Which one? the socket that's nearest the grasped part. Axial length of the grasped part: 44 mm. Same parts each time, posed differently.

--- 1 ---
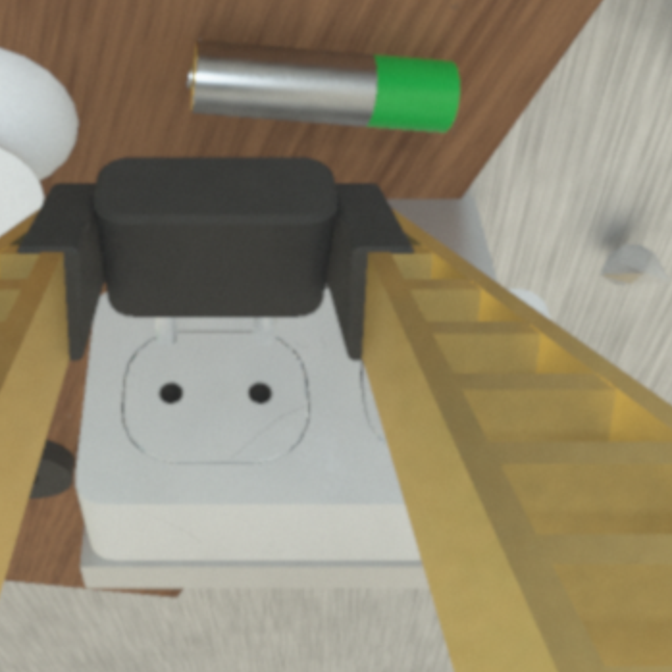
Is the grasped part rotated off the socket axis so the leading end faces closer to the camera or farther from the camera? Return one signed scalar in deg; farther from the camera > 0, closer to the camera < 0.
0

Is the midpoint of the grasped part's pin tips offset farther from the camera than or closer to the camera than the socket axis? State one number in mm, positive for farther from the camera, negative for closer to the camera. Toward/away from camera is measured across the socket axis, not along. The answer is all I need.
0
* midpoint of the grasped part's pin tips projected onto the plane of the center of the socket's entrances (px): (215, 393)

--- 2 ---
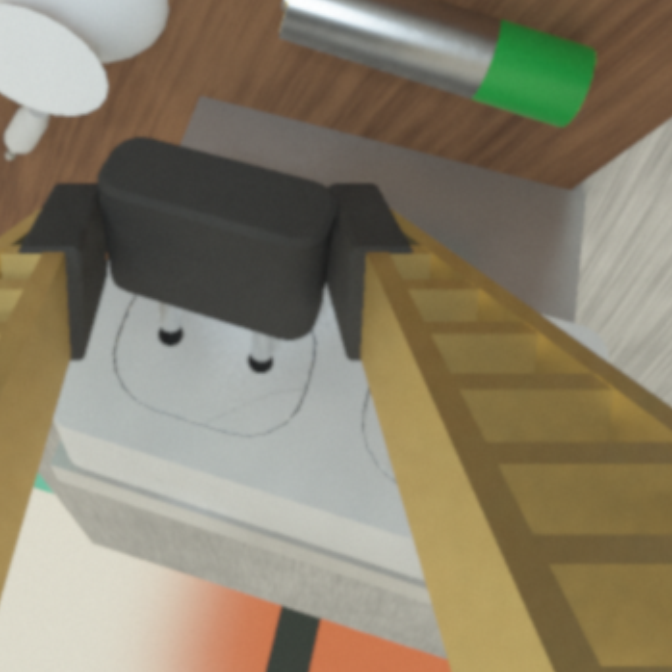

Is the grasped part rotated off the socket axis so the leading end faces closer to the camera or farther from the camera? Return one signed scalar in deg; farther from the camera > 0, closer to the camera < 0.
-11

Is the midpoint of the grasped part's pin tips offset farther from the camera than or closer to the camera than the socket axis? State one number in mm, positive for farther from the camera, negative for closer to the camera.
0
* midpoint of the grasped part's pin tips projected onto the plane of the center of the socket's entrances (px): (215, 348)

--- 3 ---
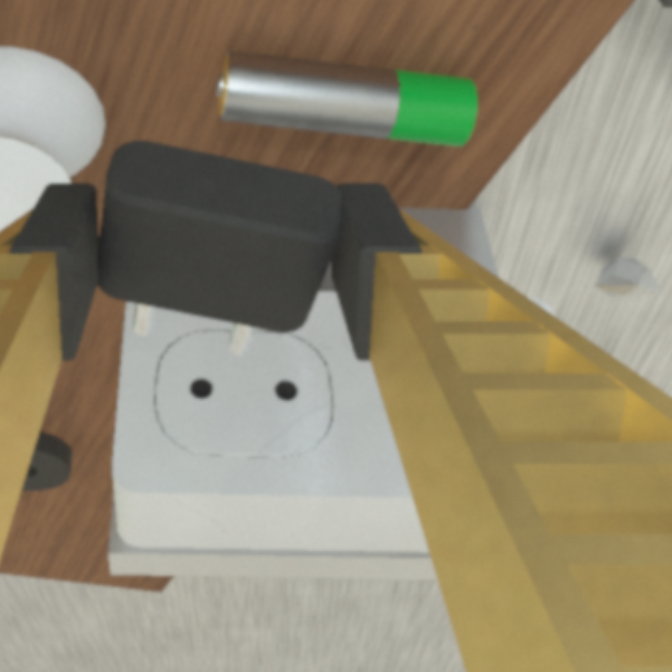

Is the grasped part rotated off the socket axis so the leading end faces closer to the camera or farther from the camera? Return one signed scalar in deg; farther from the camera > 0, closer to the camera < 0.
-1

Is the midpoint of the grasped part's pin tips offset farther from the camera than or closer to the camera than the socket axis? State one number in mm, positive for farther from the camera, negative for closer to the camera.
-6
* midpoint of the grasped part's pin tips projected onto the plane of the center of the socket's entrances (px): (187, 409)

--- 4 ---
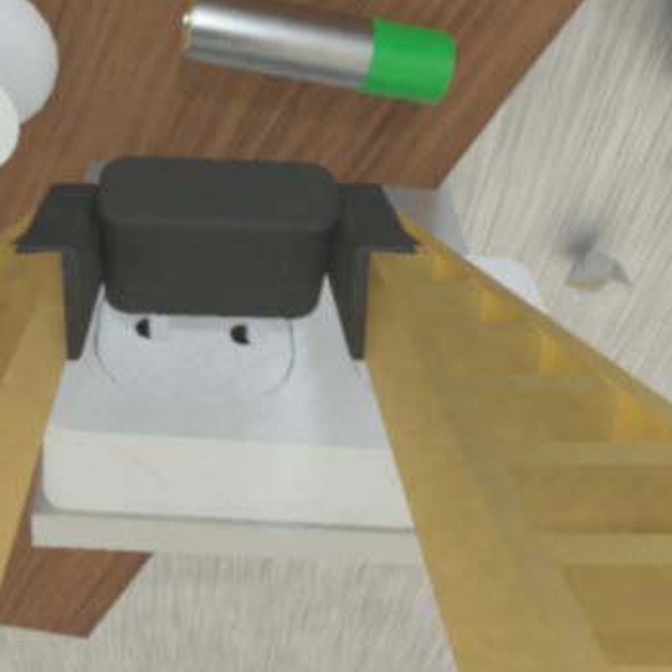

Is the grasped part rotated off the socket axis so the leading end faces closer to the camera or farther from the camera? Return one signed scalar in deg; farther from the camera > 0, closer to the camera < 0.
7

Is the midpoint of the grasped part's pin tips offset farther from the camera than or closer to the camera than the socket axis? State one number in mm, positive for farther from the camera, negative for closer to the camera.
-2
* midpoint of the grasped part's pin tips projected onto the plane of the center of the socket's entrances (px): (207, 340)

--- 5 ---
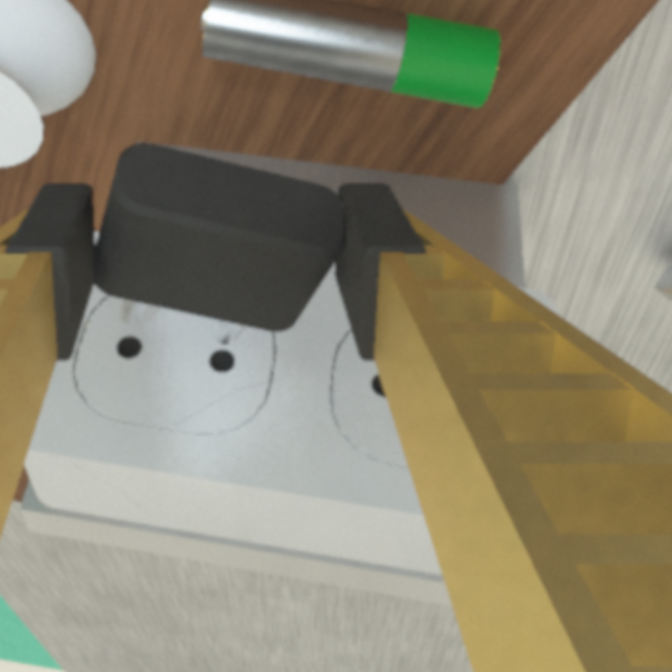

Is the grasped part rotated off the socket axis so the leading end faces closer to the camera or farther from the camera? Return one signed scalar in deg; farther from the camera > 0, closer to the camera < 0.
4

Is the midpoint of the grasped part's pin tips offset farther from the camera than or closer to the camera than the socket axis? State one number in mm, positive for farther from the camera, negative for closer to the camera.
3
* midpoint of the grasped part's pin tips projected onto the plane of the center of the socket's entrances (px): (178, 340)

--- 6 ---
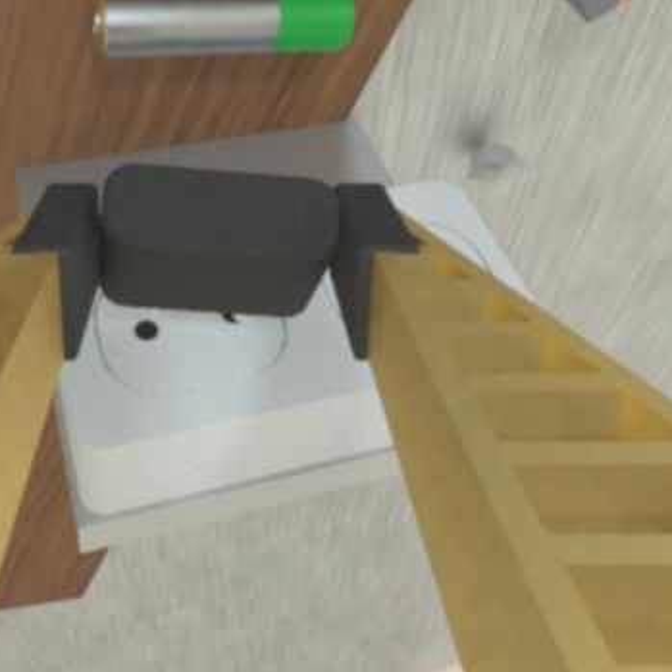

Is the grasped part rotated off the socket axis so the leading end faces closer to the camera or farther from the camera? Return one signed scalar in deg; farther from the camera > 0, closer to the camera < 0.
14

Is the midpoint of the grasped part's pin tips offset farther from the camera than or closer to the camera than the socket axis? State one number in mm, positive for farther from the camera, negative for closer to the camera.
-4
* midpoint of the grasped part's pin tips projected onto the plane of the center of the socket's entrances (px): (194, 336)

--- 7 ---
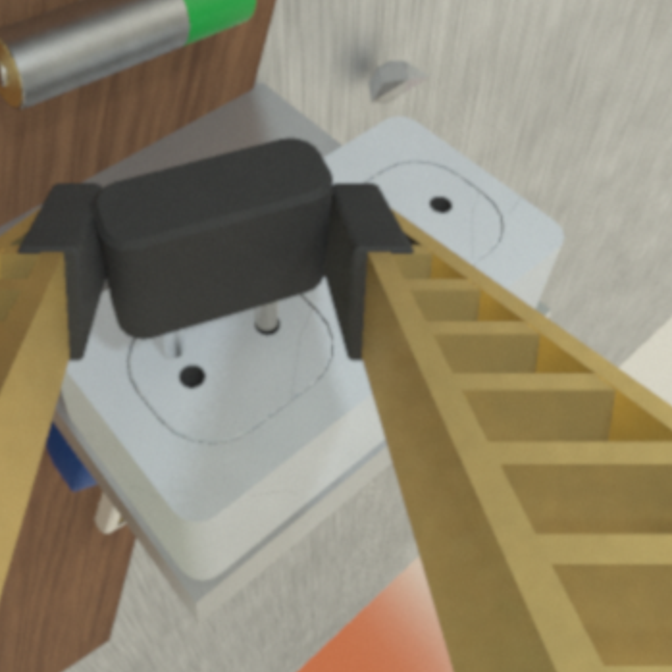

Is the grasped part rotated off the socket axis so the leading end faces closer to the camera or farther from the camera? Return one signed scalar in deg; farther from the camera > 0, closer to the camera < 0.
0

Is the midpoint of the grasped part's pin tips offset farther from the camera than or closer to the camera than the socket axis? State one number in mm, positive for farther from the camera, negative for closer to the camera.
2
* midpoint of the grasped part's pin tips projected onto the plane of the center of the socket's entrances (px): (221, 341)
